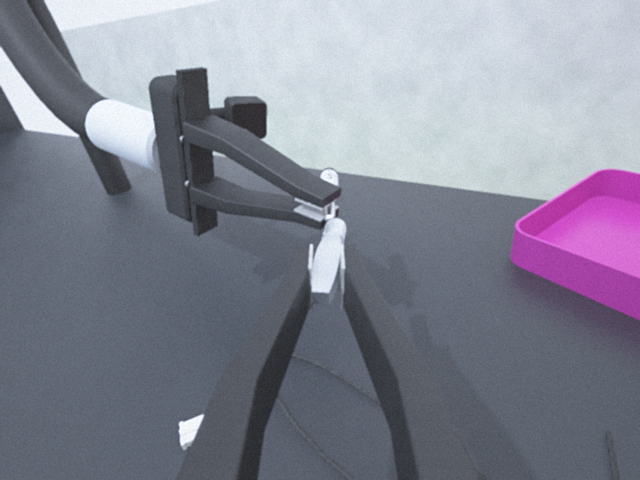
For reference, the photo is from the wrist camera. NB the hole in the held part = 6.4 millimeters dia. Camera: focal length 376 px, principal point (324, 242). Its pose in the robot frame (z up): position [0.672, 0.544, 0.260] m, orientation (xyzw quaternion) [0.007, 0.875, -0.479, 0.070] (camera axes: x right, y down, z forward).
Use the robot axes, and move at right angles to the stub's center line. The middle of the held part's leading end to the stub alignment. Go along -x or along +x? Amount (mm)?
3.1 mm +x
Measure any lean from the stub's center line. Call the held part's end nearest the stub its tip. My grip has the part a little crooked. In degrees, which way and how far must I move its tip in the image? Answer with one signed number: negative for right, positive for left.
7°
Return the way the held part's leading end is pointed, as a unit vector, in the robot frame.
[-0.06, -1.00, -0.07]
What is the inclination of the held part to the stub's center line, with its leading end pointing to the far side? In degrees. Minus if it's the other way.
1
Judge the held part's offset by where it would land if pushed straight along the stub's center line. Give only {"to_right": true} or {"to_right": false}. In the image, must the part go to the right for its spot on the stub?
{"to_right": false}
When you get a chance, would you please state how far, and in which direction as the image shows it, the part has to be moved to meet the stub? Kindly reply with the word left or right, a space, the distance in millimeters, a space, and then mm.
left 3.1 mm
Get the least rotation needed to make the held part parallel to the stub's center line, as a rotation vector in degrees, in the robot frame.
[-1, 0, 7]
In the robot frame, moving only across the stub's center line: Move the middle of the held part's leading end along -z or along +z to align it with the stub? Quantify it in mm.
0.2 mm -z
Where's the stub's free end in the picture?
(330, 220)
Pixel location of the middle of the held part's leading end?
(335, 227)
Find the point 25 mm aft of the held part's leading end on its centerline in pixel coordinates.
(330, 250)
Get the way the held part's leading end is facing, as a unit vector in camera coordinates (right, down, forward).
[0.13, -0.49, 0.86]
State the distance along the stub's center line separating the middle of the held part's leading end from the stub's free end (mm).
9.9
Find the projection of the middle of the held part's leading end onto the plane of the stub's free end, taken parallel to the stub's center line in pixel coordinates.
(335, 219)
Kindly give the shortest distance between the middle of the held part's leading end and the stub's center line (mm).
3.1
